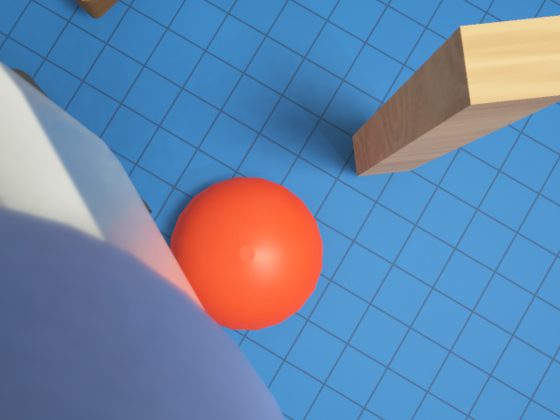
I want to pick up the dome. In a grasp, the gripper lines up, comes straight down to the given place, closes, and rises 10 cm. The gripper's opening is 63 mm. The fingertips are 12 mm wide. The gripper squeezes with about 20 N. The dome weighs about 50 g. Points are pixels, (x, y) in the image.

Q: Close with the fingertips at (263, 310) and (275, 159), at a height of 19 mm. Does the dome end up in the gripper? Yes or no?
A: No
